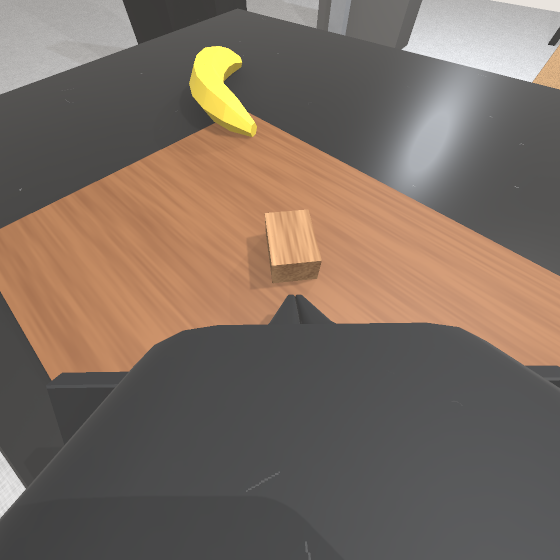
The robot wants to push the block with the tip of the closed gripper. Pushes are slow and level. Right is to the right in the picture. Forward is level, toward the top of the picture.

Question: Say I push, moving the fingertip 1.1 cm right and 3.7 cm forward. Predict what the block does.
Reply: It slides, and turns counterclockwise by about 25° (seen from above).

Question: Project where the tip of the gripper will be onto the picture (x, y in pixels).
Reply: (311, 253)

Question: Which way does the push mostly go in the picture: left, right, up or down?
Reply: up

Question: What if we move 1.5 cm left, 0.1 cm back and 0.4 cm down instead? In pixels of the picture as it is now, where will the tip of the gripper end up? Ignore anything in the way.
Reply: (266, 314)

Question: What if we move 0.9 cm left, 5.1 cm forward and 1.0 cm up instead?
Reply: (277, 225)
